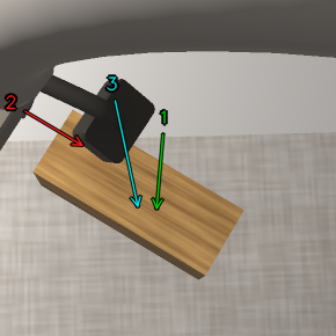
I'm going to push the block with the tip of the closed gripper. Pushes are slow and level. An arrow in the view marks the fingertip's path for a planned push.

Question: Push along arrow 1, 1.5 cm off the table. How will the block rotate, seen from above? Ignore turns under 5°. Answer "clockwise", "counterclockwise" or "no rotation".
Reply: clockwise
